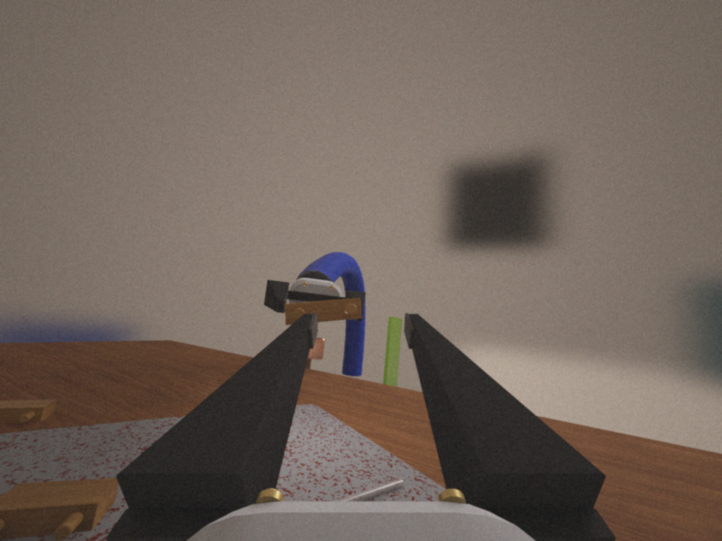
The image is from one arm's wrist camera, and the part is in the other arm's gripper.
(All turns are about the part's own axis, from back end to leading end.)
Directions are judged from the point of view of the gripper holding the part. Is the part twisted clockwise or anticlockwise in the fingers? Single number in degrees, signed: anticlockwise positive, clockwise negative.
-11
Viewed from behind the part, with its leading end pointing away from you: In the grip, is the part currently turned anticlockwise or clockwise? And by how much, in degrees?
clockwise, 11 deg
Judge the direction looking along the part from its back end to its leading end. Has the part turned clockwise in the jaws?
yes
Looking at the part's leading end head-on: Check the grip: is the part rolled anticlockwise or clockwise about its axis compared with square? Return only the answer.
anticlockwise
